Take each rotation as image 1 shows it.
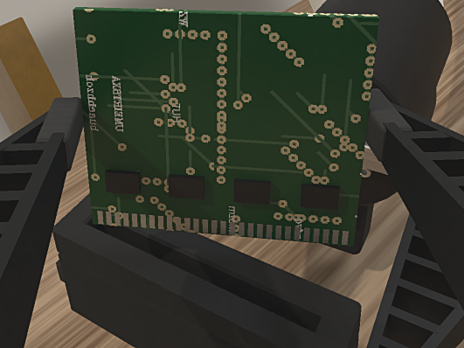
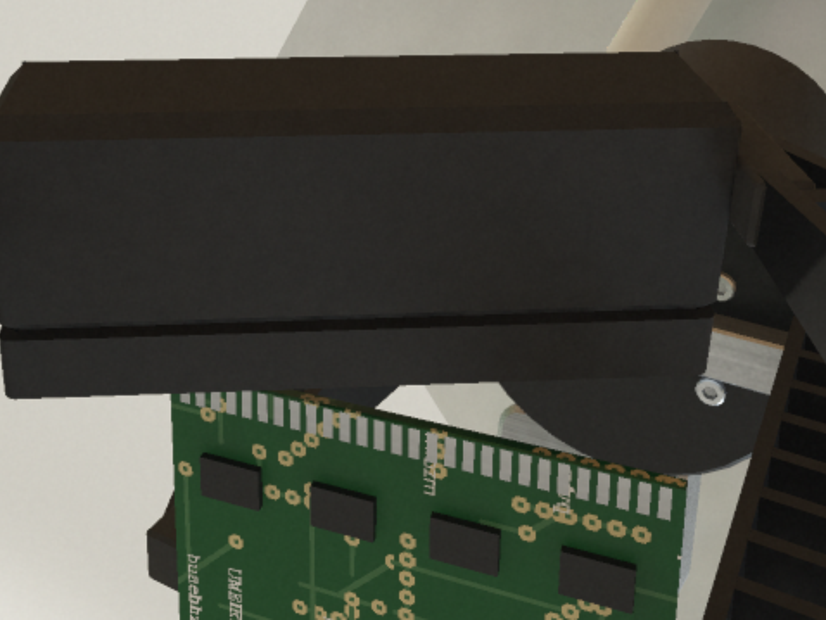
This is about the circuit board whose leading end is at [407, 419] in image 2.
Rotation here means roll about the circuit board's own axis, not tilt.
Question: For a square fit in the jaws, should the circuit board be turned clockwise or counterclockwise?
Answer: counterclockwise
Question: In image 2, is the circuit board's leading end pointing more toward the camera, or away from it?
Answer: toward
